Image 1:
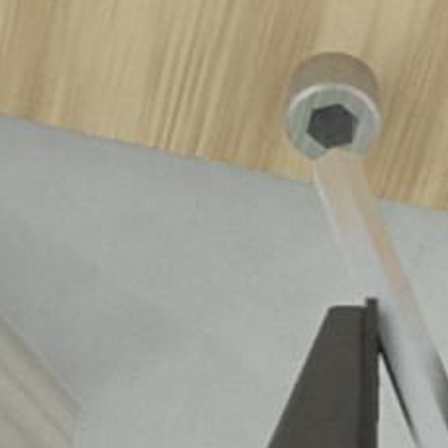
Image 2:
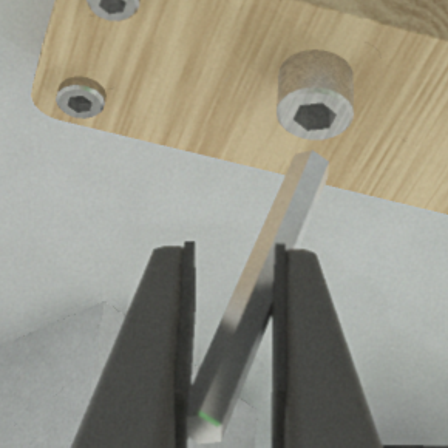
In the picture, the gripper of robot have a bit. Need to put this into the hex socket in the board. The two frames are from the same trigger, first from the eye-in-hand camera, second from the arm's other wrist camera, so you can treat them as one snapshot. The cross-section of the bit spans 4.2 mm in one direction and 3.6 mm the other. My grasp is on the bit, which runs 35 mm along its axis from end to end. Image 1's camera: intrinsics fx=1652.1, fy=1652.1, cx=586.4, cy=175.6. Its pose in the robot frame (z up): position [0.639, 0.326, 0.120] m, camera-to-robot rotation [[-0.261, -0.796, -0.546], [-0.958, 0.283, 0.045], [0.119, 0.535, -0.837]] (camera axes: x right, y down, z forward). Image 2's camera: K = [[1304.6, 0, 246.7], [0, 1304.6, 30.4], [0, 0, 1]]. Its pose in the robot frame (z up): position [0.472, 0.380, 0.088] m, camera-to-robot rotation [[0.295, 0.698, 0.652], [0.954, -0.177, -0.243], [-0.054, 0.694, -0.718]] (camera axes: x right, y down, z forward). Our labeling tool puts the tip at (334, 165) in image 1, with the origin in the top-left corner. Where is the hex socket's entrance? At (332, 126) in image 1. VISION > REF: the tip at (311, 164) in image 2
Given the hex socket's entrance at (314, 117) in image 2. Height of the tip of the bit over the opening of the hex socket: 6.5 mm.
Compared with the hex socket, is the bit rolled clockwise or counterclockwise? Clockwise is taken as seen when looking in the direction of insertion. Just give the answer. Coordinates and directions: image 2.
Counterclockwise
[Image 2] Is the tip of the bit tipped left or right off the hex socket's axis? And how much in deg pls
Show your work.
Tip at (311, 164)
30 mm back along its center line: (218, 385)
If it were straight, that would be at (305, 433)
The difference has a component of 87.5 px left
At about 11.79 px/mm, that's 87.5 / 11.79 = 7.4 mm
Its back end leans asin(7.4 / 30) = 14° that way, so its tip points right
Answer: Right, 14°
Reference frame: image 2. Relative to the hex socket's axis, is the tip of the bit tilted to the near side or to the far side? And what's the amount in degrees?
Far side, 10°
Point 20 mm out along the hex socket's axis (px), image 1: (330, 259)
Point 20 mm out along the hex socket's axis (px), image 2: (311, 273)
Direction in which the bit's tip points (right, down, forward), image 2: [0.30, -0.54, 0.79]
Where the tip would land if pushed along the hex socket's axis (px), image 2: (313, 117)
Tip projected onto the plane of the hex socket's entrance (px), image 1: (334, 125)
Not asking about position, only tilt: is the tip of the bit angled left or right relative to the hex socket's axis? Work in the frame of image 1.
Left
